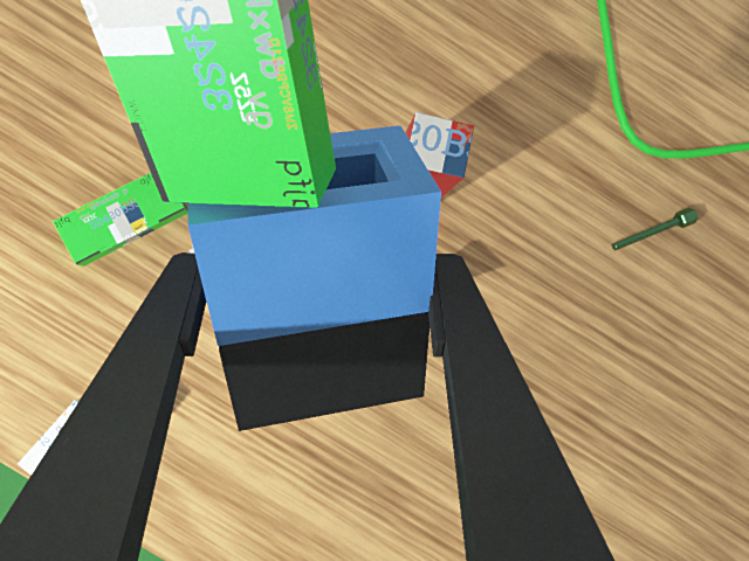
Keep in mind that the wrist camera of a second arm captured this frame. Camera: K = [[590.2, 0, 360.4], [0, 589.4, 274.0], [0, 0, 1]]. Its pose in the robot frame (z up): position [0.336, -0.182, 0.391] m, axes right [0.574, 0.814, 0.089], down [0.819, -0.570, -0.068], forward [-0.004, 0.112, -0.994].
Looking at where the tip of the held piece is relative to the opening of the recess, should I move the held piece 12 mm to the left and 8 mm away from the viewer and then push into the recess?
No. That move goes the wrong way. Tilt the held piece's tail end 6 deg to the right, pivoting on its tip. Turn it 25 deg anticlockwise, as seen from its tail end. Shift the held piece 12 mm to the right and 8 mm away from the viewer. Then slide it straight in.
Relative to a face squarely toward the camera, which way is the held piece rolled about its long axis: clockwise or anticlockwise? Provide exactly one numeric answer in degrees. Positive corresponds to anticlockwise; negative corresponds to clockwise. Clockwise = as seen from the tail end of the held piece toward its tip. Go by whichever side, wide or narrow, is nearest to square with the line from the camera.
-29
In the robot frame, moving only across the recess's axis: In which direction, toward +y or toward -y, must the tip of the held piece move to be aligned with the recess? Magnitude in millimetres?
13 mm +y
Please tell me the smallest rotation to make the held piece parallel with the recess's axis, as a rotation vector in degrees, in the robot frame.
[-4, 2, -4]
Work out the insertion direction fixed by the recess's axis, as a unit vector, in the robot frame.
[0.63, -0.36, -0.69]
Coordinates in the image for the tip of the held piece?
(250, 186)
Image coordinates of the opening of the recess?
(307, 169)
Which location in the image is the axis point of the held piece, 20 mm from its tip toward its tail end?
(222, 86)
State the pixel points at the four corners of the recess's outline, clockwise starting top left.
(227, 162), (374, 145), (390, 176), (230, 196)
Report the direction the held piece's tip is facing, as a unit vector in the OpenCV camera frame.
[0.12, 0.75, 0.65]
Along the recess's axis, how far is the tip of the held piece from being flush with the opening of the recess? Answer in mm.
2 mm
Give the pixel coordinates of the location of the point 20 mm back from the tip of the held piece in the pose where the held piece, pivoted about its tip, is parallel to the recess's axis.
(234, 84)
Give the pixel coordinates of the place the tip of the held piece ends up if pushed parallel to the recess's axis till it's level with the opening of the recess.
(251, 194)
